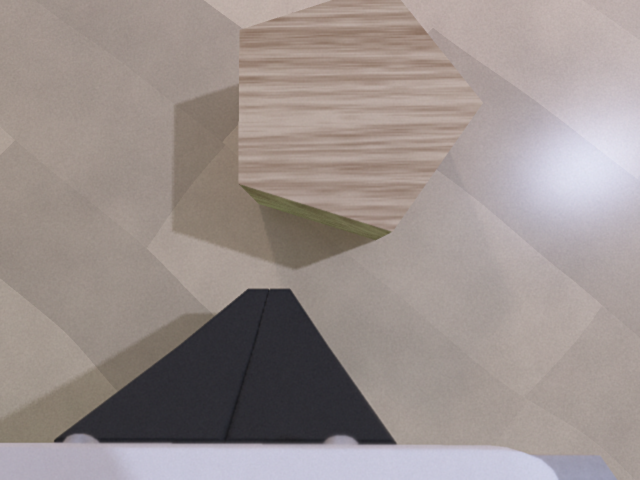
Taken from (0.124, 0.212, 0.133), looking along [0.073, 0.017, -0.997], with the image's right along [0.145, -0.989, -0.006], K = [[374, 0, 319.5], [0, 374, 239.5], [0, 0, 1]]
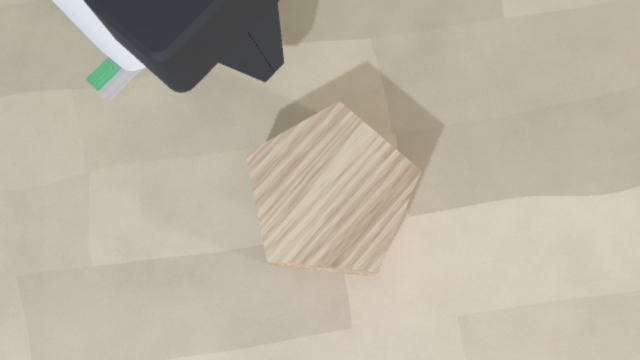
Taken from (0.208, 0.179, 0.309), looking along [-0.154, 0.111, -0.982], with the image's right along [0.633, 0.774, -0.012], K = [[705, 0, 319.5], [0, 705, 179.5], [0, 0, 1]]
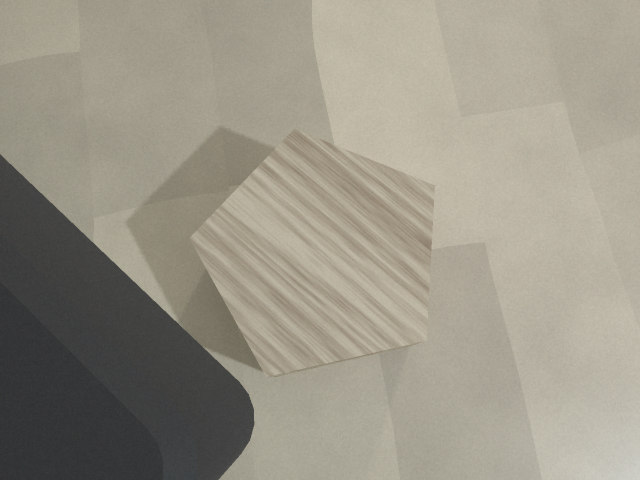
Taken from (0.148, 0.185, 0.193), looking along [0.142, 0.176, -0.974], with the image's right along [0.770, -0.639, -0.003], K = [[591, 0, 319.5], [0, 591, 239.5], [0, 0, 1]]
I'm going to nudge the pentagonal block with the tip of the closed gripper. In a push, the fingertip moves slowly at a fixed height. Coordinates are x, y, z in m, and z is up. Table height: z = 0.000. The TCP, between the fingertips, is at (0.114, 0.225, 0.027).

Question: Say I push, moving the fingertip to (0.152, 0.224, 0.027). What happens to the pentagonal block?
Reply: It slides, and turns clockwise by about 5° (seen from above).

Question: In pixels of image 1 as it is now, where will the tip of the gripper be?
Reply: (294, 166)

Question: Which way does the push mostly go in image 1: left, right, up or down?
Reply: up
